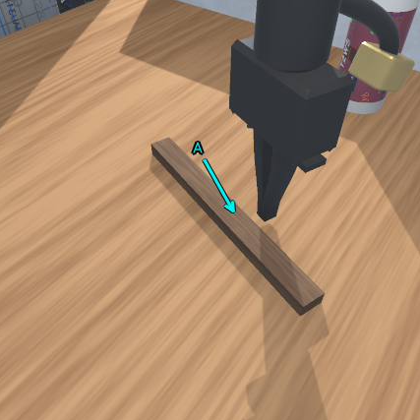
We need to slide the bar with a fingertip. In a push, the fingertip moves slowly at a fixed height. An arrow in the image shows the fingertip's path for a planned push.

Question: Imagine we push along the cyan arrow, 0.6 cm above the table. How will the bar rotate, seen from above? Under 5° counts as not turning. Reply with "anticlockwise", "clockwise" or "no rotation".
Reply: no rotation
